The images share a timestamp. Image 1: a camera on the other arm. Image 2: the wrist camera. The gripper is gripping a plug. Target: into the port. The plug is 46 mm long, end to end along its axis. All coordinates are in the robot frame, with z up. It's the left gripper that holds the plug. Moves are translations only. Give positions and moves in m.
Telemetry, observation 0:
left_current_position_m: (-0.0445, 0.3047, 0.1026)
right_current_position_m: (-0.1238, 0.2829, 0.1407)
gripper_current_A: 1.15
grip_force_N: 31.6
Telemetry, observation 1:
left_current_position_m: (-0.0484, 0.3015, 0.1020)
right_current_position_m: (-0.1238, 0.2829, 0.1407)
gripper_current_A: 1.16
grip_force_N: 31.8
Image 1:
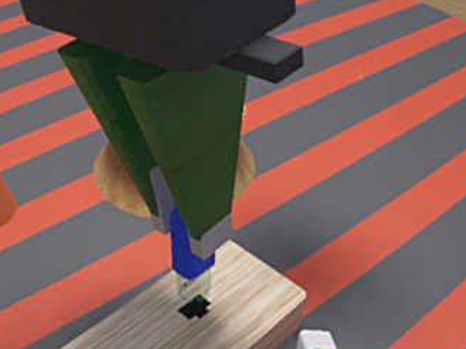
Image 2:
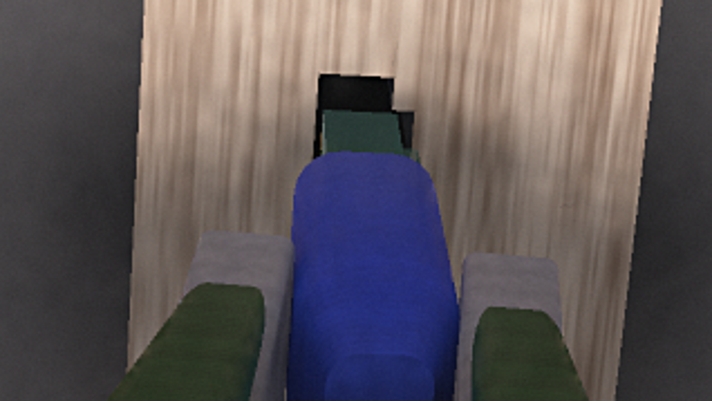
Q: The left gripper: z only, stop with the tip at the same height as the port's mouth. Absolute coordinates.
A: (-0.0484, 0.3015, 0.0928)
